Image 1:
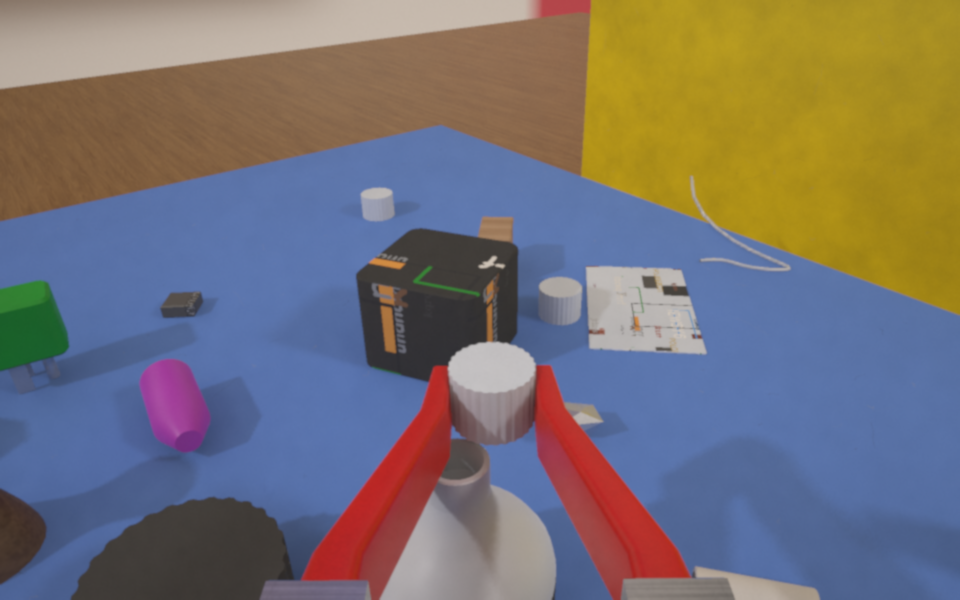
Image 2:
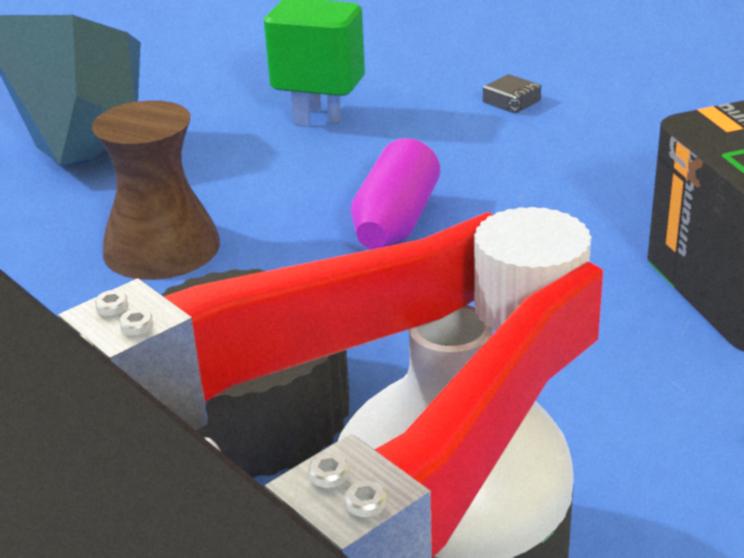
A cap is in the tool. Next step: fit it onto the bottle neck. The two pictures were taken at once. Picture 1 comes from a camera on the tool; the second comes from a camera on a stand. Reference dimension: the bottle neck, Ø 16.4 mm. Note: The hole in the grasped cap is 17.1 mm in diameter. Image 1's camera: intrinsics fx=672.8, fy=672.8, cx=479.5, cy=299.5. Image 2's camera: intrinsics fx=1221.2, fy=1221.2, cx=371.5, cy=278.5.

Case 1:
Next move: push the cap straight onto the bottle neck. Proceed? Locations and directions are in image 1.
Not yet. Shift the cap 9 mm left and 13 mm toward the camera. Then push it straight on.

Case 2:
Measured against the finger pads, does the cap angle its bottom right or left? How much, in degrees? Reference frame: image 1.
0°

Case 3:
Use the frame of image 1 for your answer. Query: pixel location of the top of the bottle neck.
(456, 460)

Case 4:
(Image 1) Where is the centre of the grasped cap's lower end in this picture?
(492, 417)

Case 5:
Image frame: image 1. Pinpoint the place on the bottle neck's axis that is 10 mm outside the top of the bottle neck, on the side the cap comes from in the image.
(455, 428)

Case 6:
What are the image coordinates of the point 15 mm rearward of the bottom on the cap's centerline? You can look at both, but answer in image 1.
(491, 369)

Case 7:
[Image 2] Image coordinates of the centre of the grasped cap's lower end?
(530, 306)

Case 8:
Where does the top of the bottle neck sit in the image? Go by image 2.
(450, 325)

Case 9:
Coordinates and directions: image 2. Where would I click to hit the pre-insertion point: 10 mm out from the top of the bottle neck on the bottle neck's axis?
(450, 282)

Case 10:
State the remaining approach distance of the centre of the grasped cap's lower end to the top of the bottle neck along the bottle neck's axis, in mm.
3 mm

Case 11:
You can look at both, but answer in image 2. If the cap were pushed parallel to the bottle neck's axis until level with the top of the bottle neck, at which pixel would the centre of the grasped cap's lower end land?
(529, 317)

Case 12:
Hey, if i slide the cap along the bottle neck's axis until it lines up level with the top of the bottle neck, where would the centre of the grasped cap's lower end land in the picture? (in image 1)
(492, 424)
